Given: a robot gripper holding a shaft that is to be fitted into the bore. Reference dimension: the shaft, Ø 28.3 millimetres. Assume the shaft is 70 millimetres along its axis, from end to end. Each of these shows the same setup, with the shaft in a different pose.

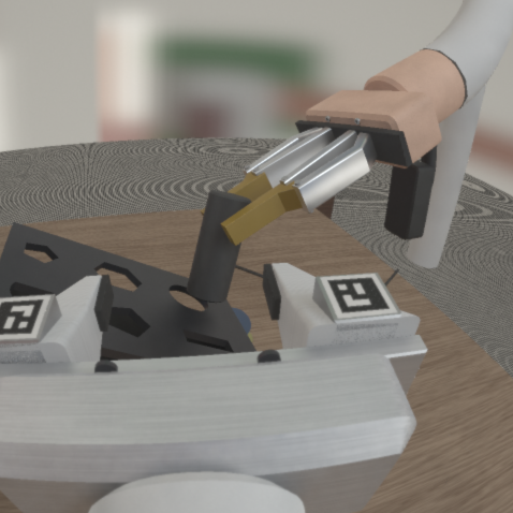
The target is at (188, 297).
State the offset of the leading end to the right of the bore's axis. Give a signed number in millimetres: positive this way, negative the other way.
9.5
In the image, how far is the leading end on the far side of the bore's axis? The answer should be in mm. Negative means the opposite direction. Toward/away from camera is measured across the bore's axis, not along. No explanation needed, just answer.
2.3
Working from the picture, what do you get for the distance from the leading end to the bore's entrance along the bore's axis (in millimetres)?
6.9

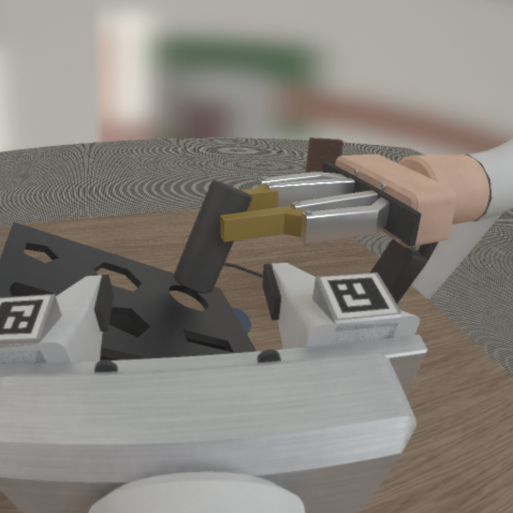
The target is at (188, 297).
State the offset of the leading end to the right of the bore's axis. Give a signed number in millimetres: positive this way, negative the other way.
-2.2
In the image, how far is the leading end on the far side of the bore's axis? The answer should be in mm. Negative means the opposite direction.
-0.6
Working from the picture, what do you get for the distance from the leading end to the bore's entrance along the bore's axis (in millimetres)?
9.9

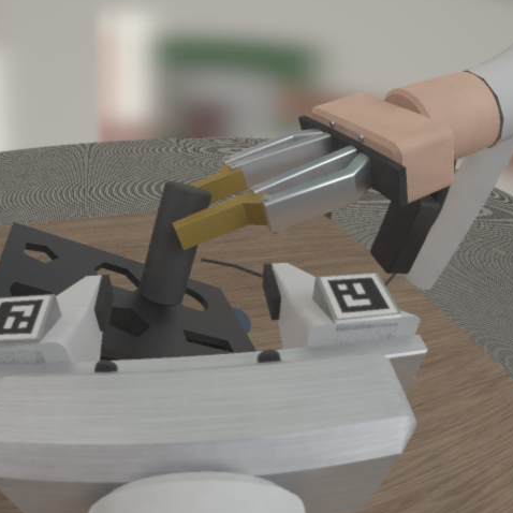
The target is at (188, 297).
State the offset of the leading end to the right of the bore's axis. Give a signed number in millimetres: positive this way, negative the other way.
-16.8
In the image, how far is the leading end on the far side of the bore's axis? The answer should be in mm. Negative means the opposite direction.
-26.7
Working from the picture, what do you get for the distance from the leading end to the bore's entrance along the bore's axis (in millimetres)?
3.1
